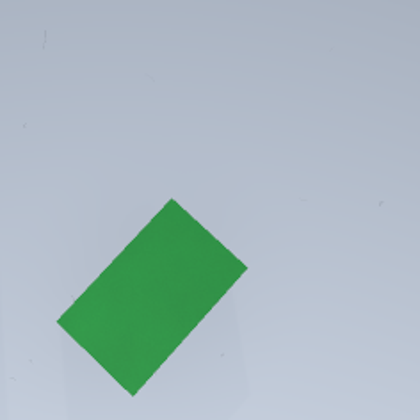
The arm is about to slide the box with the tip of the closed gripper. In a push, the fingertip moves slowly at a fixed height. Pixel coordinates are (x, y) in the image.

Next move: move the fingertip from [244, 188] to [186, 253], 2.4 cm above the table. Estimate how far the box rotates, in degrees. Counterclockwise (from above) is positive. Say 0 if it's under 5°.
0
